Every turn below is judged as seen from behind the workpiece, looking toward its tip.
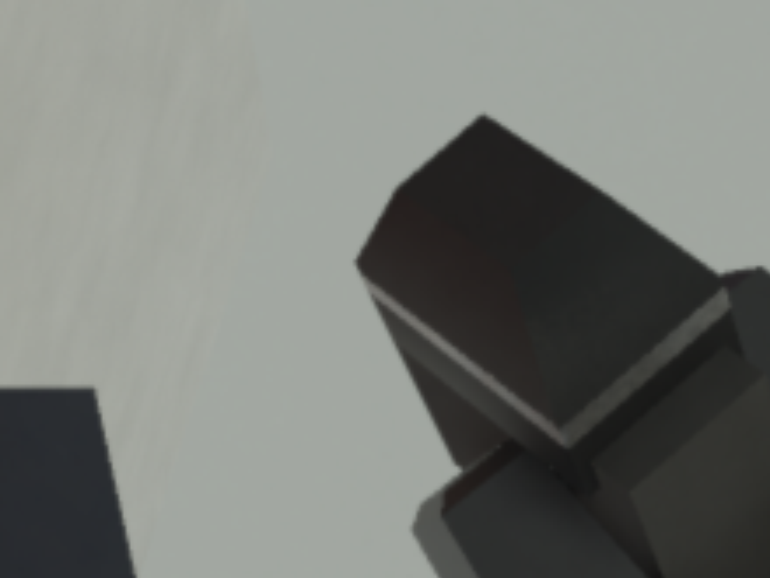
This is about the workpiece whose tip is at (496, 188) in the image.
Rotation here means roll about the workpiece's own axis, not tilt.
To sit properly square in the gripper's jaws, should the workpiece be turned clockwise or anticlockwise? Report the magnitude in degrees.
3.3 deg anticlockwise

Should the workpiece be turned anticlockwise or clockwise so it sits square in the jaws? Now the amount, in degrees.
3.3 deg anticlockwise
